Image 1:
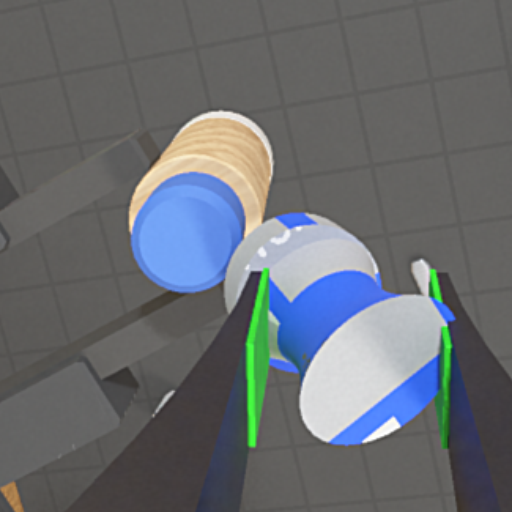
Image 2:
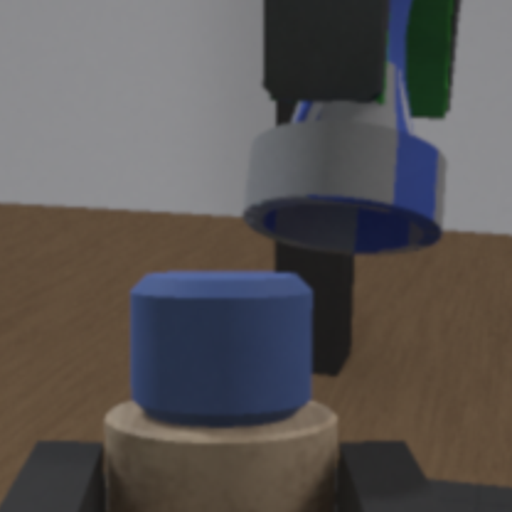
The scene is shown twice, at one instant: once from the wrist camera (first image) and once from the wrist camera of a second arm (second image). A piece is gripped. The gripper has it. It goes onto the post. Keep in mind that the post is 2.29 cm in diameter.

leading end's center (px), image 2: (342, 229)
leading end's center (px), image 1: (294, 283)
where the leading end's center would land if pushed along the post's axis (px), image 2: (341, 269)
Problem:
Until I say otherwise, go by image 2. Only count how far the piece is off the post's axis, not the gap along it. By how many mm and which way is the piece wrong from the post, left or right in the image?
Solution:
16 mm right
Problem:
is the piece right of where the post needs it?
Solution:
yes
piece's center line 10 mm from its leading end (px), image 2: (348, 163)
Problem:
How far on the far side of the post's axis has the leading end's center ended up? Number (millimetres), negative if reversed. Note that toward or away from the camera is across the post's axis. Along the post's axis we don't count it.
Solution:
17
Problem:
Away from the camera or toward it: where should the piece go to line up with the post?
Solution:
Toward it
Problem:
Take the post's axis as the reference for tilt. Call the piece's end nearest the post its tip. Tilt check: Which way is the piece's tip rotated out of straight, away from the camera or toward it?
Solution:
The tip is rotated 16° toward the camera.
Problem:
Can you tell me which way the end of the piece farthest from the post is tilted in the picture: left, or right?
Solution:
Right
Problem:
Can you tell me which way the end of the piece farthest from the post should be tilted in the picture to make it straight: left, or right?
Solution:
Left
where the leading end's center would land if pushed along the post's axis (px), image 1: (294, 274)
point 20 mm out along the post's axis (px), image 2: (221, 116)
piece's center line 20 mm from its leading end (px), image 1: (325, 313)
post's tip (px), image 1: (185, 241)
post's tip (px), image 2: (221, 275)
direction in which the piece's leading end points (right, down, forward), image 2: [-0.12, 0.97, -0.23]
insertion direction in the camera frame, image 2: [0.00, 1.00, 0.04]
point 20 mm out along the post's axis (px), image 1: (171, 271)
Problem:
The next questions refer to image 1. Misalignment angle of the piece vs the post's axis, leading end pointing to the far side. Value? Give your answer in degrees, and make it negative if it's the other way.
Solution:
6
